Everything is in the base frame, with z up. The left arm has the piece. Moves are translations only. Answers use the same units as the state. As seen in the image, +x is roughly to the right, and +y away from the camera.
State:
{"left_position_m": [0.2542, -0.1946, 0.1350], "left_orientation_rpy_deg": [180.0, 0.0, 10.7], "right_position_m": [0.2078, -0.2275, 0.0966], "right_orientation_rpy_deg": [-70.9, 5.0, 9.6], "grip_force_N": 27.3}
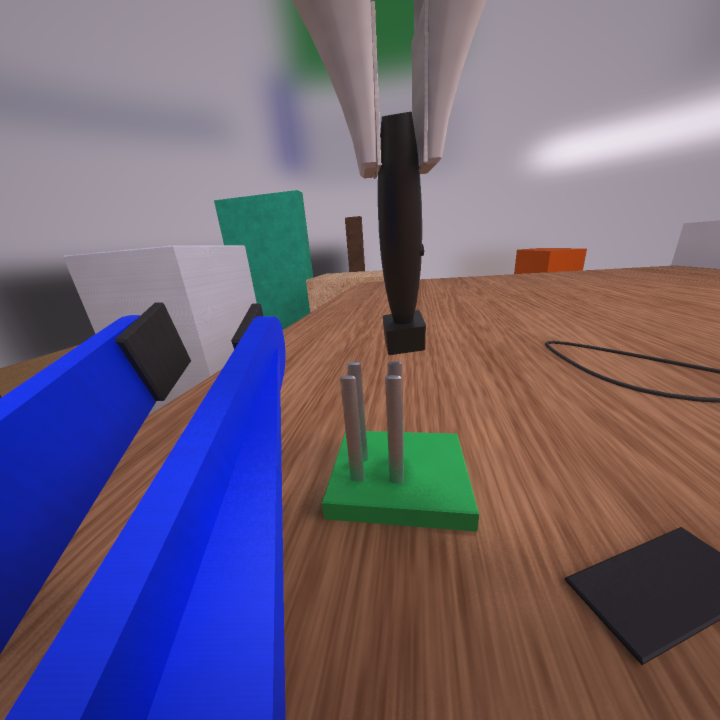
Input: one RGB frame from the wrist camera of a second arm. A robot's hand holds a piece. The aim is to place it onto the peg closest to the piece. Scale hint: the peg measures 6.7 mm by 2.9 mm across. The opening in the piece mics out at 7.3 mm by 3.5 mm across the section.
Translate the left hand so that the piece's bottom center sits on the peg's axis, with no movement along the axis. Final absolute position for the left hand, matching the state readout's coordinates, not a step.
[0.2498, -0.1964, 0.1350]

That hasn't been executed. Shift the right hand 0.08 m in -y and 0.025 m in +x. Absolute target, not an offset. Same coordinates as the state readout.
[0.2328, -0.3075, 0.0966]
